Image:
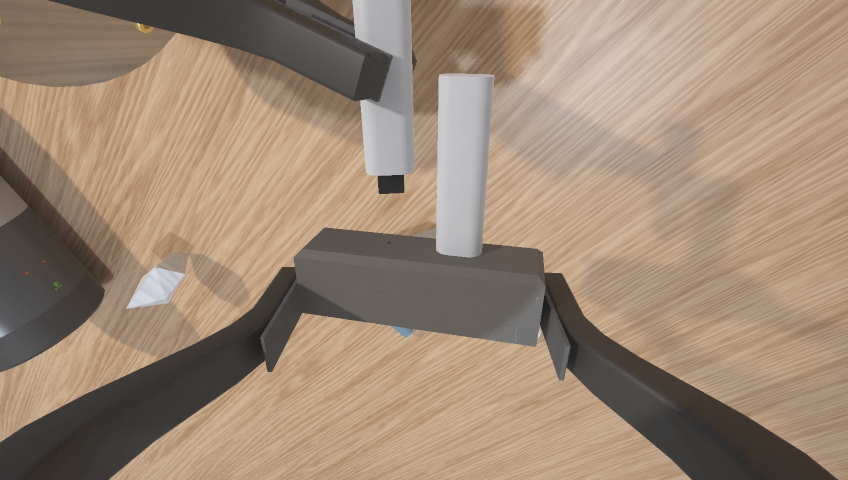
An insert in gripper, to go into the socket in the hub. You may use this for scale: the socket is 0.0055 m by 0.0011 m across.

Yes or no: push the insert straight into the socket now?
No. Twist the insert 19° clockwise, as seen from its back end. Shift the insert 1 mm right. Then push it straight in.
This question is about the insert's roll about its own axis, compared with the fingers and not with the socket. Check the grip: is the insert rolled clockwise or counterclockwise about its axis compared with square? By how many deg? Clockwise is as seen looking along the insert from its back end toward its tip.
Counterclockwise, 26°
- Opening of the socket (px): (399, 243)
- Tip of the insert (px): (391, 192)
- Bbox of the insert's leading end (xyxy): [378, 191, 404, 194]
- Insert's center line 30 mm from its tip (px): (383, 31)
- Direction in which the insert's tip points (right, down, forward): [0.01, 0.90, 0.45]
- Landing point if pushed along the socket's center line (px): (393, 243)
